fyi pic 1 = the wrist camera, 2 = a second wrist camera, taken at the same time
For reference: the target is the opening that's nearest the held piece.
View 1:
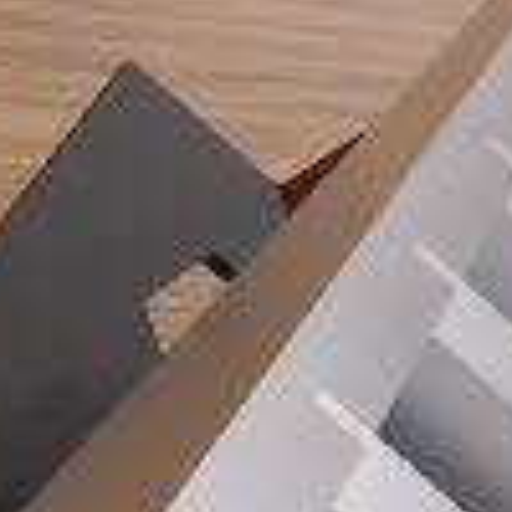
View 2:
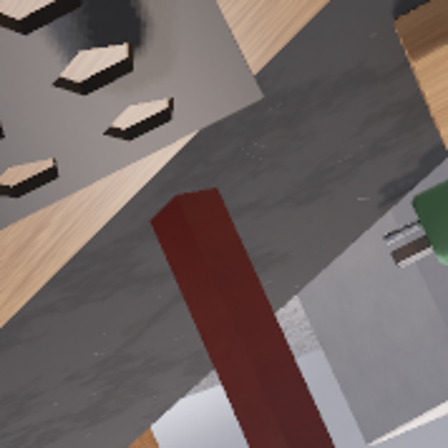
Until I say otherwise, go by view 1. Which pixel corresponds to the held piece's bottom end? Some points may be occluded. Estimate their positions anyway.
[347, 219]
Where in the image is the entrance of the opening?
[219, 332]
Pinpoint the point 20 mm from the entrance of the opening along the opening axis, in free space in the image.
[359, 242]
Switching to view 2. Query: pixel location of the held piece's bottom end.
[186, 208]
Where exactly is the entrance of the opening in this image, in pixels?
[141, 120]
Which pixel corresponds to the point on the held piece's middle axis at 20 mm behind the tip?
[234, 315]
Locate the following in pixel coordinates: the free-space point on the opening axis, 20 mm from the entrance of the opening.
[192, 230]
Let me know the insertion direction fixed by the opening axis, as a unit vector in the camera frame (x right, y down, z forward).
[-0.41, -0.90, 0.10]
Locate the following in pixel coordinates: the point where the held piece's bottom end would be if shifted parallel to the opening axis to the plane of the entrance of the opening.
[150, 130]
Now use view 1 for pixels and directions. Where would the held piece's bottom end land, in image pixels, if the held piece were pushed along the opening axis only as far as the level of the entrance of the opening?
[248, 285]
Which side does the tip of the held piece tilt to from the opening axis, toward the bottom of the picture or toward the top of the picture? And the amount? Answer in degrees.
up, 2 degrees
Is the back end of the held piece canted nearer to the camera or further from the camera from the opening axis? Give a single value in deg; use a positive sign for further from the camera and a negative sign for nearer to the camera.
-5
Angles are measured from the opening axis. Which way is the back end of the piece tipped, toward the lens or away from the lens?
Toward the lens
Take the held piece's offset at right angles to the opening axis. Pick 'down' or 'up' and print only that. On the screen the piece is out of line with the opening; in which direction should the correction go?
down
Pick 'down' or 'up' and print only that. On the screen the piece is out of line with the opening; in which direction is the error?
up
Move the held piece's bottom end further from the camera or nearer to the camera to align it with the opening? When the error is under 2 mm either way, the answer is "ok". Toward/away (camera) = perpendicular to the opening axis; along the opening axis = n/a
nearer
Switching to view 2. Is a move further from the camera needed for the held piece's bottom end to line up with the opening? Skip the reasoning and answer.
no
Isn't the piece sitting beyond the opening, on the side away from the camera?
Yes
